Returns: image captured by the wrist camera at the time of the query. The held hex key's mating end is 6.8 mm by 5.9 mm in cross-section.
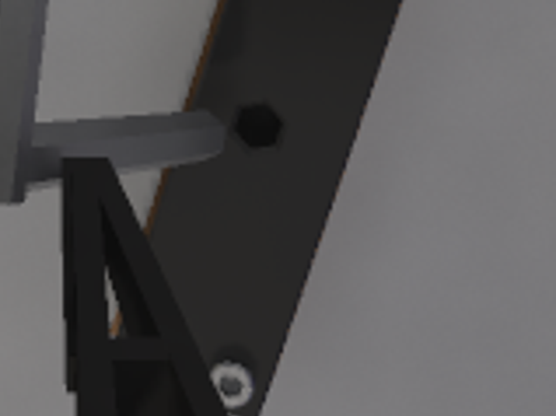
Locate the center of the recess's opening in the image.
(258, 128)
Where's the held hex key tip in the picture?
(204, 135)
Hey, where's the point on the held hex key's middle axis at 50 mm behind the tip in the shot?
(72, 152)
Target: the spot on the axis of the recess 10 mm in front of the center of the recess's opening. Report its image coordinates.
(253, 153)
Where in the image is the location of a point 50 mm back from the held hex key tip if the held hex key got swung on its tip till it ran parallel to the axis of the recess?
(158, 298)
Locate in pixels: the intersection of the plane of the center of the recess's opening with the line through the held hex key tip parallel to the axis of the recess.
(210, 116)
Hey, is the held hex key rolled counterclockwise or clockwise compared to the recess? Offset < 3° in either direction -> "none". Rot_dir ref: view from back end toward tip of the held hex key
counterclockwise
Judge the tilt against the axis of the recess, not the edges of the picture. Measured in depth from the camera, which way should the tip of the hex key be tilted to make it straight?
Toward the camera
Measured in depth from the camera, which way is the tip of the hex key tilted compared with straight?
Away from the camera
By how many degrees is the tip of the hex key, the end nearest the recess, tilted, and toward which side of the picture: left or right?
15° to the right
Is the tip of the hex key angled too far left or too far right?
Too far right
